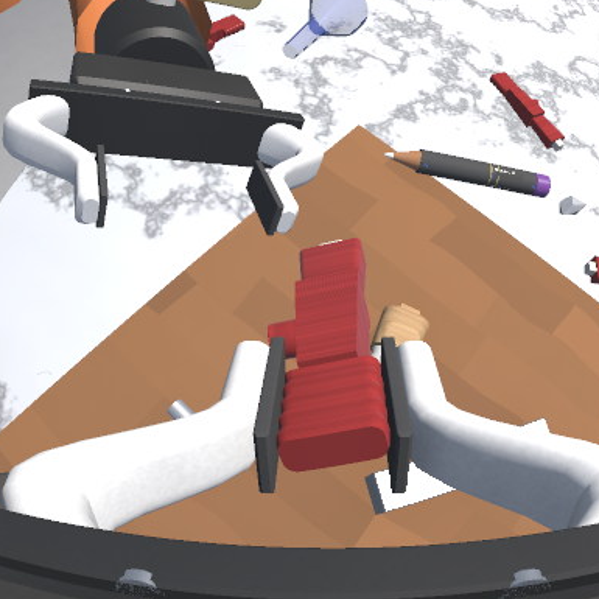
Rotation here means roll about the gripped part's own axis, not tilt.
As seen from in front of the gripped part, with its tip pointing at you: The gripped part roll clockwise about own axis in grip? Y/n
yes
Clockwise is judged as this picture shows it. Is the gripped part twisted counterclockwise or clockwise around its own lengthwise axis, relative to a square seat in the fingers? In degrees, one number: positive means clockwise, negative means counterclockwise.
-13
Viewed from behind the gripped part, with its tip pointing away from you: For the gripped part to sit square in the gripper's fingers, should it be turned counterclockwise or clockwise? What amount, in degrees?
clockwise, 13°
